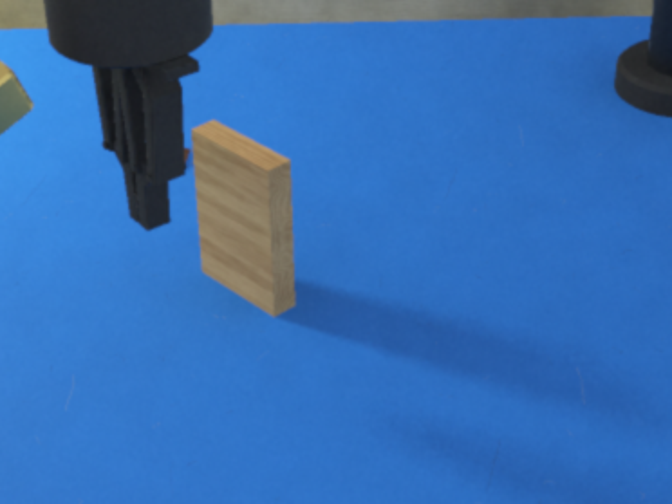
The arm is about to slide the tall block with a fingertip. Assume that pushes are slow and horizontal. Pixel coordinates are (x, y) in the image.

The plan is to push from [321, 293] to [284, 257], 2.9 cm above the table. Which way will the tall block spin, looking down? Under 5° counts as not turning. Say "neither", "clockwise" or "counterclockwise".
counterclockwise
